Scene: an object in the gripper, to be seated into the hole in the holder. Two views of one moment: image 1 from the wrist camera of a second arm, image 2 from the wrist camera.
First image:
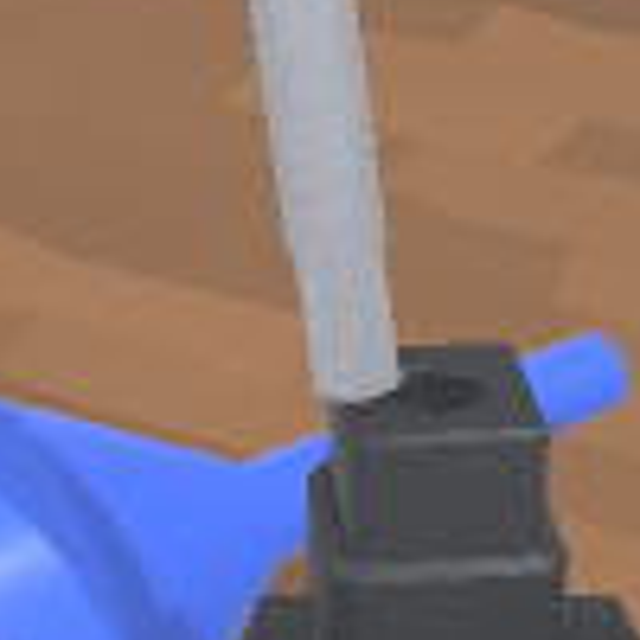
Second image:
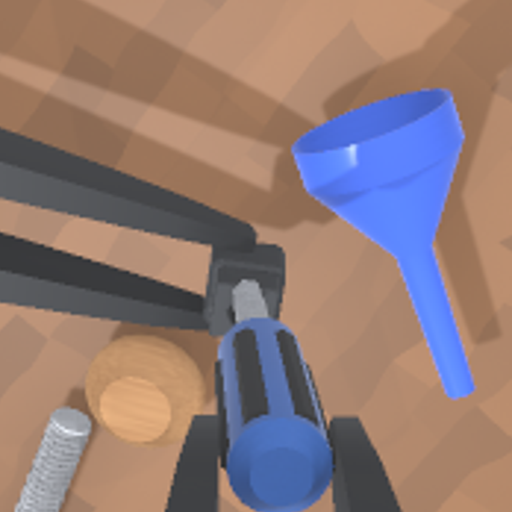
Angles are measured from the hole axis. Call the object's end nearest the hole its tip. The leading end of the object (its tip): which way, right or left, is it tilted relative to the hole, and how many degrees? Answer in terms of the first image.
Right, 7.4°
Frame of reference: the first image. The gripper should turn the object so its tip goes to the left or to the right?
So the tip goes to the left.
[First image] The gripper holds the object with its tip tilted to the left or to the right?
The tip is tilted to the right.
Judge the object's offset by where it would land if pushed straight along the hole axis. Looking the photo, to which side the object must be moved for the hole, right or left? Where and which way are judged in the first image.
Right
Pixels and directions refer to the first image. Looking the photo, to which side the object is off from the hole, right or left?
Left
